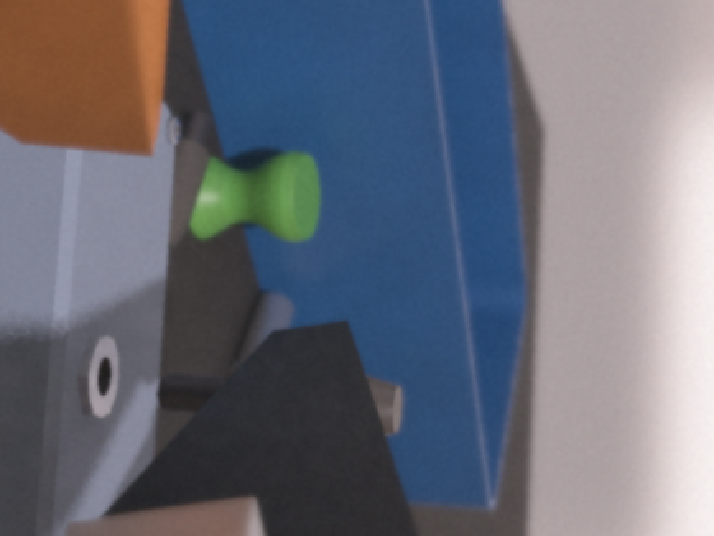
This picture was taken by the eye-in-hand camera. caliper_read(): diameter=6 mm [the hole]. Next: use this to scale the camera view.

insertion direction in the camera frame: [-0.99, -0.03, 0.11]

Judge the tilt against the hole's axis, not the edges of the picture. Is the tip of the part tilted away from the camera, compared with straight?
Yes

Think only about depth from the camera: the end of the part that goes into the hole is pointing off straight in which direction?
Away from the camera

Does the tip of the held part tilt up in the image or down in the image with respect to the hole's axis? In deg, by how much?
up, 1.4°

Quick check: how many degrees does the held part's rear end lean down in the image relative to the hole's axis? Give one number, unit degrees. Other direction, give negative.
+1.4
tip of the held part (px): (161, 391)
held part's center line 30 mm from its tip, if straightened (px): (364, 401)
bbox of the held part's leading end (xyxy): [156, 378, 166, 404]
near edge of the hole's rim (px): (97, 376)
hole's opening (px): (104, 376)
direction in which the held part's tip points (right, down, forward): [-0.98, -0.05, 0.20]
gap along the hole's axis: 9.1 mm
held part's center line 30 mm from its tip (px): (361, 406)

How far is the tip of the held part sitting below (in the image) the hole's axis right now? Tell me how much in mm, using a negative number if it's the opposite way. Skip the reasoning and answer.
+1.8

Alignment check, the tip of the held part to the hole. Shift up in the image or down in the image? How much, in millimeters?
up, 1.8 mm
